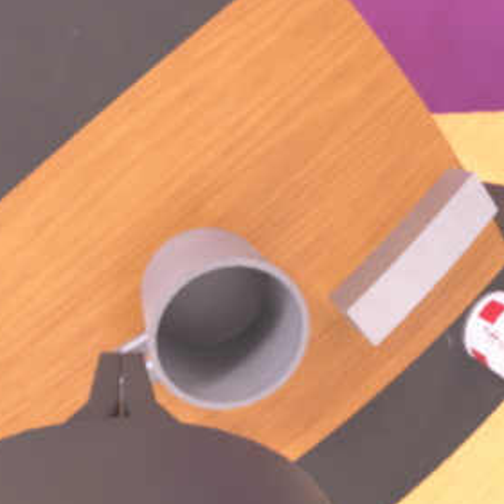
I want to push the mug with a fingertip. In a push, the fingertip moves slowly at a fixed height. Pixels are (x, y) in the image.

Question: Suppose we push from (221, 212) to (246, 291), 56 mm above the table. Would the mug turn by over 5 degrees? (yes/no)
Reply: yes
